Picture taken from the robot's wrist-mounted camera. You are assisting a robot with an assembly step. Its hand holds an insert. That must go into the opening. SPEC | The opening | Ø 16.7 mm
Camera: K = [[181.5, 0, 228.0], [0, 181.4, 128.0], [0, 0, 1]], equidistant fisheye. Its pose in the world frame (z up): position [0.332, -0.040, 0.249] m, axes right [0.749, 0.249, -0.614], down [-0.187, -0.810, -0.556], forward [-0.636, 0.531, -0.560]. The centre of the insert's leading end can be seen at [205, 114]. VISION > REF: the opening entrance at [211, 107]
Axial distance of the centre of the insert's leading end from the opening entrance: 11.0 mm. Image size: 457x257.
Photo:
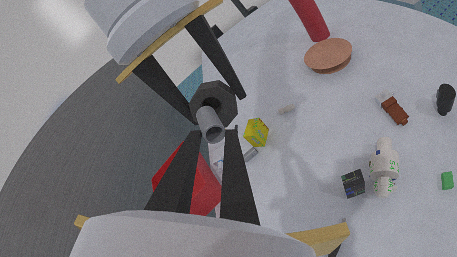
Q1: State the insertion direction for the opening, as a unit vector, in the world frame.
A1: [-0.43, 0.88, -0.18]

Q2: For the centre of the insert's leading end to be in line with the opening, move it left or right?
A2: right

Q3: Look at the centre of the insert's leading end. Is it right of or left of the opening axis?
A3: left

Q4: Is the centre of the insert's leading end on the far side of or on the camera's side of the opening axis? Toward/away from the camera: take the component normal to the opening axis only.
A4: far side

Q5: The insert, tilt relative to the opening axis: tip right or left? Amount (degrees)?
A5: left, 18 degrees

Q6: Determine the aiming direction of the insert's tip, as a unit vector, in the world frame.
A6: [-0.65, 0.76, 0.02]
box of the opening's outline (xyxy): [201, 98, 221, 115]
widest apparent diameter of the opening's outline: 20 px
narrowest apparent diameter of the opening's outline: 18 px
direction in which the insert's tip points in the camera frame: [-0.31, -0.51, 0.80]
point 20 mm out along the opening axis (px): [208, 118]
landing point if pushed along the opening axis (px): [207, 108]
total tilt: 19 degrees
